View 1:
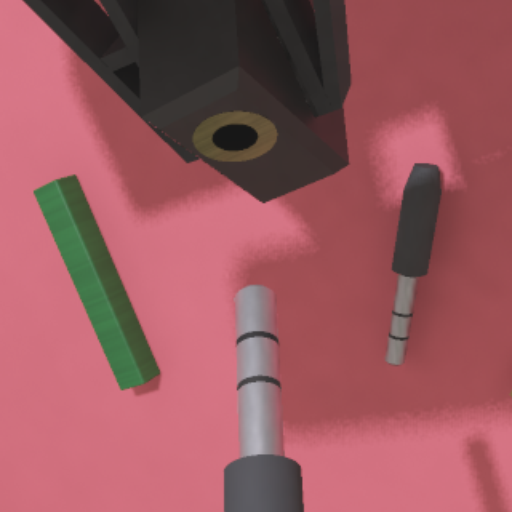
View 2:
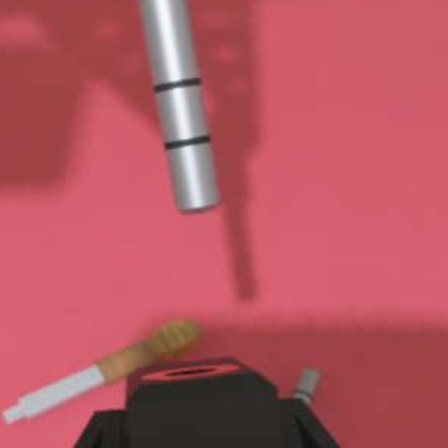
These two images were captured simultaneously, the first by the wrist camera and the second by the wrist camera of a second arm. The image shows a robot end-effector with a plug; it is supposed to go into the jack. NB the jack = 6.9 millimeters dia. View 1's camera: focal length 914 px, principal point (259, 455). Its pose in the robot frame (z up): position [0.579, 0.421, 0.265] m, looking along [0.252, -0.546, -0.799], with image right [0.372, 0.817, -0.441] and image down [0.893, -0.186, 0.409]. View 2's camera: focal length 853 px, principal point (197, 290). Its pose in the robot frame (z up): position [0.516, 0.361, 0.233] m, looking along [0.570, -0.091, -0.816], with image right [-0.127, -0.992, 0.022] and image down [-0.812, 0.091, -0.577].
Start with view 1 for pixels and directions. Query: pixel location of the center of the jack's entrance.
(235, 137)
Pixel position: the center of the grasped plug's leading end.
(255, 293)
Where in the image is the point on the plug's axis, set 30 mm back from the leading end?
(262, 471)
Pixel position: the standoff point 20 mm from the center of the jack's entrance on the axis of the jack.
(243, 260)
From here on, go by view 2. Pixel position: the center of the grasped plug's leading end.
(199, 212)
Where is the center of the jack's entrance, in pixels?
(190, 372)
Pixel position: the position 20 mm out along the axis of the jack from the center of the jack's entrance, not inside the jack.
(173, 214)
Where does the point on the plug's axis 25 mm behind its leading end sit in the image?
(166, 24)
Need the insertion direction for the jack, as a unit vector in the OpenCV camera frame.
[0.11, 0.99, 0.00]
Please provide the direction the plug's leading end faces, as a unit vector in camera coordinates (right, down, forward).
[0.17, 0.97, 0.18]
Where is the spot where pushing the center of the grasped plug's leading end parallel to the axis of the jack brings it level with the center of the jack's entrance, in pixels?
(215, 363)
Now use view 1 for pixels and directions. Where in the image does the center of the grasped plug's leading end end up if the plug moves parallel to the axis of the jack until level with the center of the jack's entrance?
(246, 172)
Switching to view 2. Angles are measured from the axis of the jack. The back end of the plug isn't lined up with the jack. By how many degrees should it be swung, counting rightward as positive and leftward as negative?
+4°
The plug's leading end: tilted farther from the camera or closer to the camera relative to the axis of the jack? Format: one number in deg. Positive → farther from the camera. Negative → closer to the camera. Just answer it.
10
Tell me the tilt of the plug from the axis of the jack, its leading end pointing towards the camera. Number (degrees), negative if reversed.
-10
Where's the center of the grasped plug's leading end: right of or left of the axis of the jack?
Right
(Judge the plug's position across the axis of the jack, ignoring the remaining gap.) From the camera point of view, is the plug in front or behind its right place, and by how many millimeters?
Behind, 9 mm
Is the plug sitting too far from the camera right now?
Yes
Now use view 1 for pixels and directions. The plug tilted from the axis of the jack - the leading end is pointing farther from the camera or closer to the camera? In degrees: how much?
Farther, 11°
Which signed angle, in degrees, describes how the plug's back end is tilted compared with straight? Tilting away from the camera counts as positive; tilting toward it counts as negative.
-11°
